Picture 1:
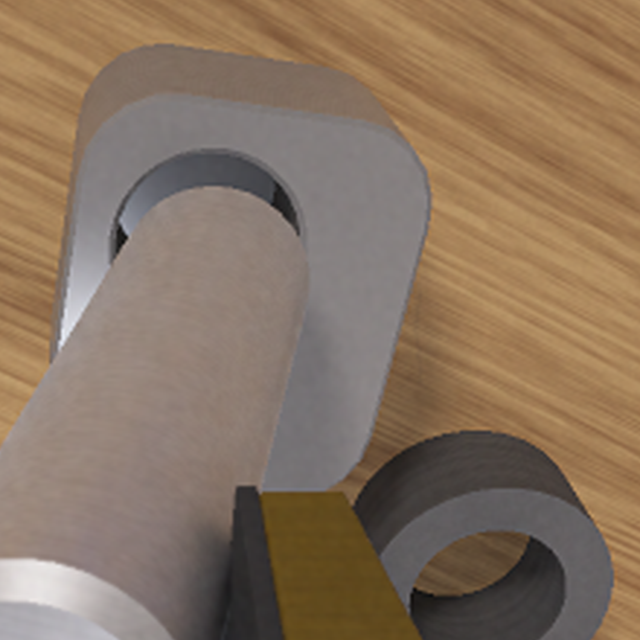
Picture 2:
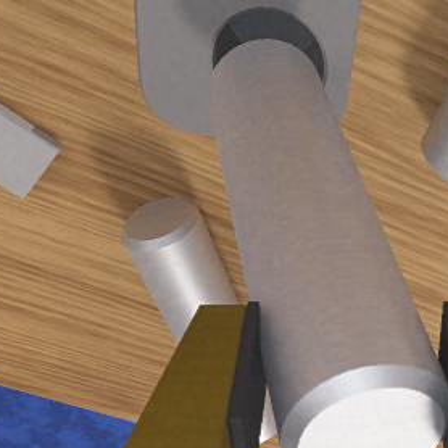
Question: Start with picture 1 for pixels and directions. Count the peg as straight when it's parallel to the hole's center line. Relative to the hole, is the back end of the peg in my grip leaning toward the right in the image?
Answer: No
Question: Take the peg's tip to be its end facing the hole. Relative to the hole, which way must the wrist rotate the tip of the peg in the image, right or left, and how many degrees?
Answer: Left, 12 degrees
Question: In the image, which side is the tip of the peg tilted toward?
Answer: Right
